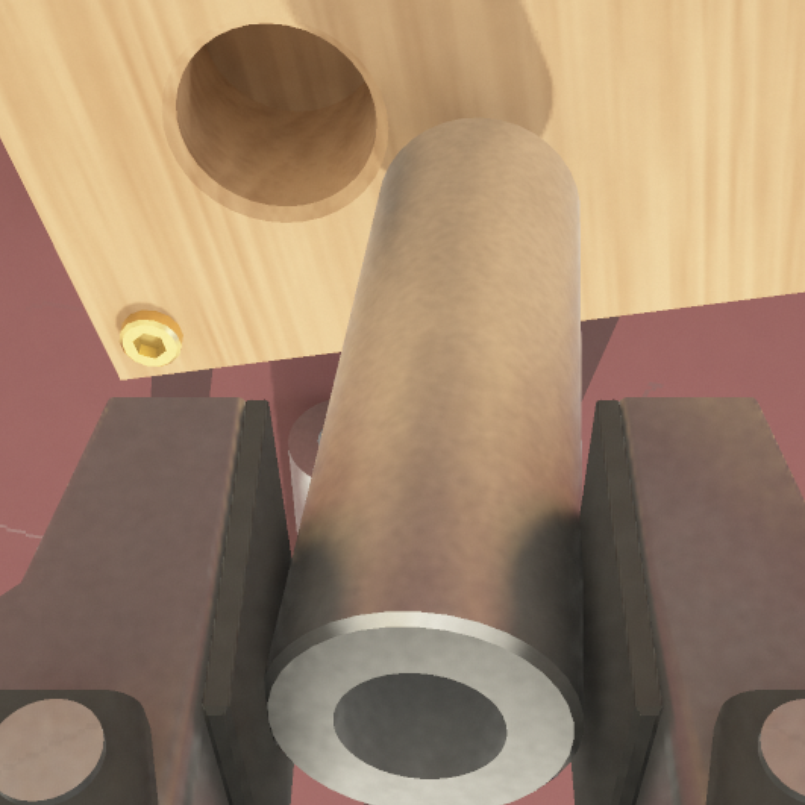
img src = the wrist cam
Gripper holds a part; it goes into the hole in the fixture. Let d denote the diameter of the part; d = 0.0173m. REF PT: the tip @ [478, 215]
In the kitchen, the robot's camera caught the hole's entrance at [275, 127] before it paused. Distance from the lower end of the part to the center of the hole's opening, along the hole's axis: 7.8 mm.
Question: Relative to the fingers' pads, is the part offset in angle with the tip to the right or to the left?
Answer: Right

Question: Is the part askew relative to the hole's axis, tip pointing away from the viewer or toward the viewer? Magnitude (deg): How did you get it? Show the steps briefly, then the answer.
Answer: Tip at [478, 215]
50 mm back along its center line: [426, 670]
If it were straight, that would be at [499, 724]
The difference has a component of 44.5 px toward the viewer
At about 9.64 px/mm, that's 44.5 / 9.64 = 4.6 mm
Its tail end leans asin(4.6 / 50) = 5° that way, so its tip points away from the viewer
=> Away, 5°

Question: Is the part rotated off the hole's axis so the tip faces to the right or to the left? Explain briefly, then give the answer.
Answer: Tip at [478, 215]
50 mm back along its center line: [426, 670]
If it were straight, that would be at [499, 724]
The difference has a component of 81.2 px to the left
At about 17.55 px/mm, that's 81.2 / 17.55 = 4.6 mm
Its tail end leans asin(4.6 / 50) = 5° that way, so its tip points to the right
=> Right

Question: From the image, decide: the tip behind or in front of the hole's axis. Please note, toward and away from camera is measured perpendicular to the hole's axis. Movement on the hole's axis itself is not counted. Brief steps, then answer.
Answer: Tip at [478, 215], hole at [275, 127]
Gap along the axis ≈ 7.8 mm
Pushed straight in, it lands at [476, 163]
Its miss has a component of 20.8 px away from the viewer
Scale that way ≈ 10.16 px/mm
Offset = 20.8 / 10.16 = 2.0 mm
=> Behind

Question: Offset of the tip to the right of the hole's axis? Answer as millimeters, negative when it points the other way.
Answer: +17.8

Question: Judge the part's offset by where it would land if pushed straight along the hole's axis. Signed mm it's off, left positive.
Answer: -17.8 mm
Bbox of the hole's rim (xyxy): [174, 29, 375, 212]
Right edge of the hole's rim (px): [376, 135]
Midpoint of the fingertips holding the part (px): [432, 533]
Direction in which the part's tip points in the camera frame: [0.08, -0.70, 0.71]
